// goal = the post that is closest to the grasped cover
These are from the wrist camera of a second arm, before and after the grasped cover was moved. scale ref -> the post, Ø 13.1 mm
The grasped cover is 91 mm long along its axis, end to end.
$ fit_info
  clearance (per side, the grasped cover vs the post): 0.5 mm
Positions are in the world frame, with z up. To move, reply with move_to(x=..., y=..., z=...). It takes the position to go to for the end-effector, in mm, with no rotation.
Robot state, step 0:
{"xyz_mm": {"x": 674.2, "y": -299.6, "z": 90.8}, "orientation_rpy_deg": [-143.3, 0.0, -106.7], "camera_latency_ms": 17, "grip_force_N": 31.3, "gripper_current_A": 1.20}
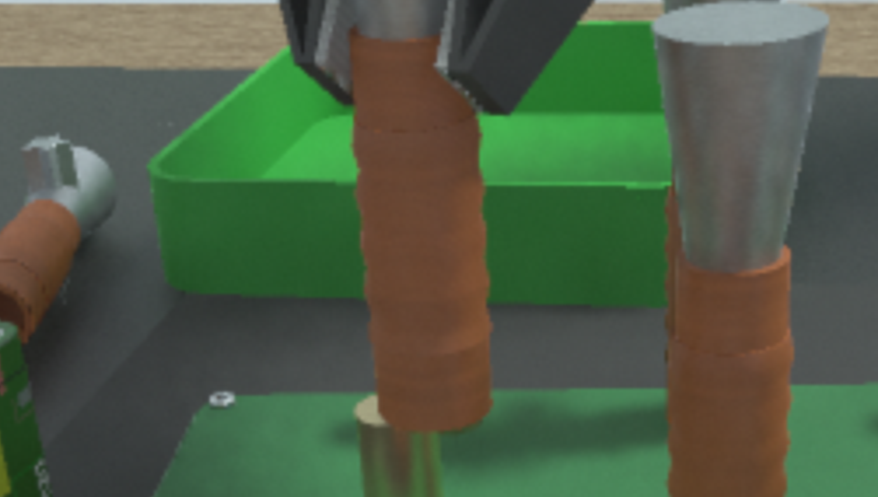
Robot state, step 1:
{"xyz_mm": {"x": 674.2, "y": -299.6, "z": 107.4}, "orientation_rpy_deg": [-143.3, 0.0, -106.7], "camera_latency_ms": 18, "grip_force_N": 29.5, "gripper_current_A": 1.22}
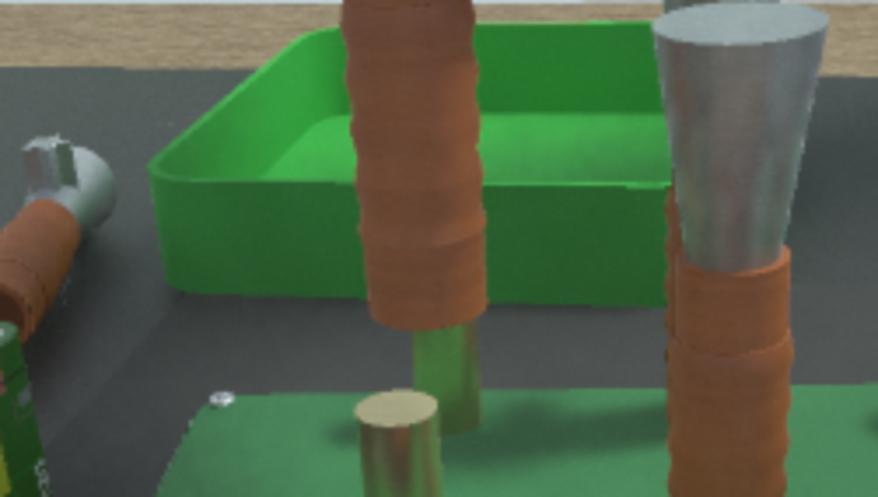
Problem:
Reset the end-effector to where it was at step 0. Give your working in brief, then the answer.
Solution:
Now at {"x": 674.2, "y": -299.6, "z": 107.4}
Move by {"x": 0.0, "y": 0.0, "z": -16.6}
x: 674.2 + 0.0 = 674.2
y: -299.6 + 0.0 = -299.6
z: 107.4 - 16.6 = 90.8
Answer: move_to(x=674.2, y=-299.6, z=90.8)

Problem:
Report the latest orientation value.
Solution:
[-143.3, 0.0, -106.7]
